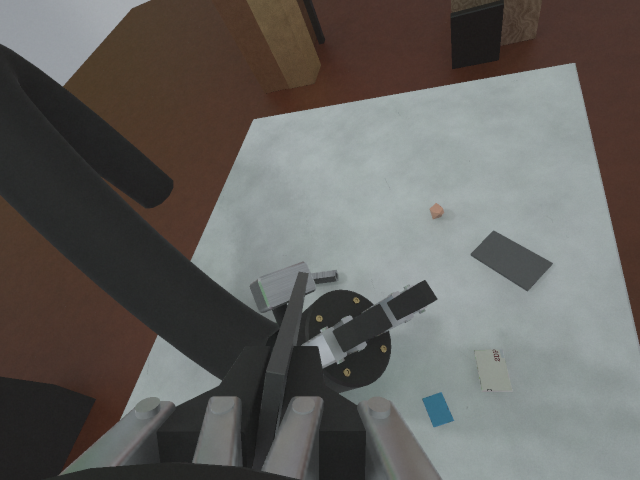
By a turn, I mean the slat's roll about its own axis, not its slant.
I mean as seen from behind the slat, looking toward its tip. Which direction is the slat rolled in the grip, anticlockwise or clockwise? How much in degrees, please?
10° clockwise
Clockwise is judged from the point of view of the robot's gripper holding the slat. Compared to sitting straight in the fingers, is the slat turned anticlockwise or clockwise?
clockwise
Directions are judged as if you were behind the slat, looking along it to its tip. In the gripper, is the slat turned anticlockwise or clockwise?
clockwise
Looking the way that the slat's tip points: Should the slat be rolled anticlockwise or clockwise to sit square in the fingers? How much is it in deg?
10° anticlockwise
